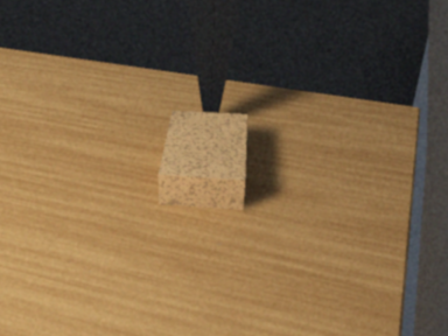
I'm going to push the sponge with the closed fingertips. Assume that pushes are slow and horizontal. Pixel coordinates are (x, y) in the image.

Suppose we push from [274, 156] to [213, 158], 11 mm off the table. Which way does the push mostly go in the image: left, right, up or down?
left

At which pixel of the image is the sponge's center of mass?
[205, 156]

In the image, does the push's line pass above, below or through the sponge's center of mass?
Through it

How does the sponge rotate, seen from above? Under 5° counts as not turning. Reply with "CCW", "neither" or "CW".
neither
